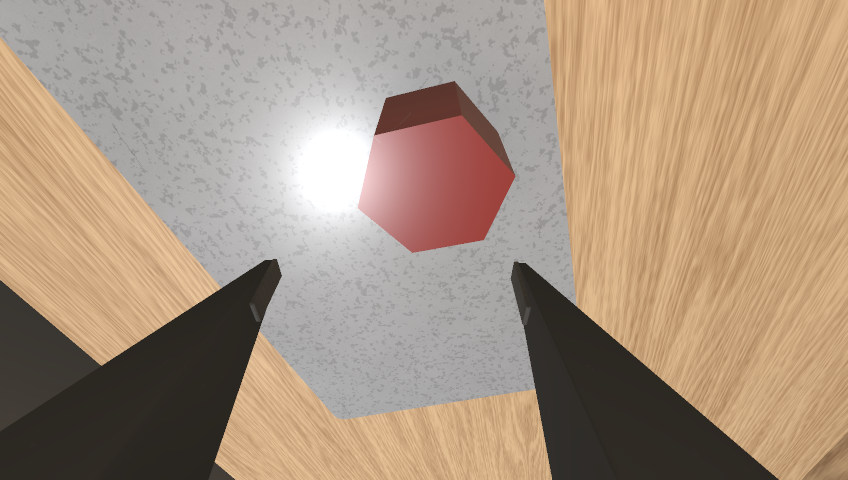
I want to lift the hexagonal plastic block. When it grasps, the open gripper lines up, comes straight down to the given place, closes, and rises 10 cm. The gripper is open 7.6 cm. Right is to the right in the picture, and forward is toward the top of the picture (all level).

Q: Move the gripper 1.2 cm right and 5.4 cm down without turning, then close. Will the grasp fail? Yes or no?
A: No

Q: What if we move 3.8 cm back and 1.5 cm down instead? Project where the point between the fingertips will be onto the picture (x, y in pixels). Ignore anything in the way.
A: [402, 312]

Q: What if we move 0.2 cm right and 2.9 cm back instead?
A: [404, 326]

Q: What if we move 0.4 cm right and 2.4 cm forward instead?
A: [404, 205]

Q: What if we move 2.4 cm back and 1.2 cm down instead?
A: [400, 293]

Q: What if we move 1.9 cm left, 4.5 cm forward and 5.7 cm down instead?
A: [350, 79]

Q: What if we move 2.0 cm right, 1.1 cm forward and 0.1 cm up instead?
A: [459, 245]

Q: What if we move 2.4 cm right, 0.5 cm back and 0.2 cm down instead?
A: [467, 275]

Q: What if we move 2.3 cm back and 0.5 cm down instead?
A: [399, 306]
